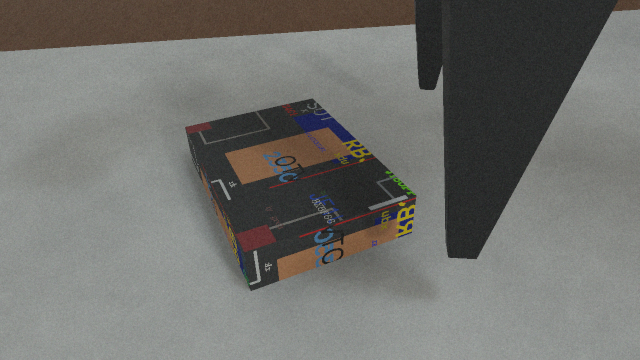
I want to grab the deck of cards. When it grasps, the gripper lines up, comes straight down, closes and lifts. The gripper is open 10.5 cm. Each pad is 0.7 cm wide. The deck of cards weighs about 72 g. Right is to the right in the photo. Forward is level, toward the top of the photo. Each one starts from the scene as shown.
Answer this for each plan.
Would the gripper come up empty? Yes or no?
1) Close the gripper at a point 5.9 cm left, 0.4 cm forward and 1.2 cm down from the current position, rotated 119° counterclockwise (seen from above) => No
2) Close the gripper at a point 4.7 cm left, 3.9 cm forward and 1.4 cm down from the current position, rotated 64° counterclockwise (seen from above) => Yes
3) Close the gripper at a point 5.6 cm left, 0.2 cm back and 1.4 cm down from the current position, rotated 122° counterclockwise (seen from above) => No
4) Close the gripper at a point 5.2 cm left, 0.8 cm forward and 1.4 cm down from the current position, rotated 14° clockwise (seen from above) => Yes
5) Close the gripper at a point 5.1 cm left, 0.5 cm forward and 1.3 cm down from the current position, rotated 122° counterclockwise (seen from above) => No
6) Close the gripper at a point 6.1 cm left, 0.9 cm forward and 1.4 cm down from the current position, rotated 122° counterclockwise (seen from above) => No
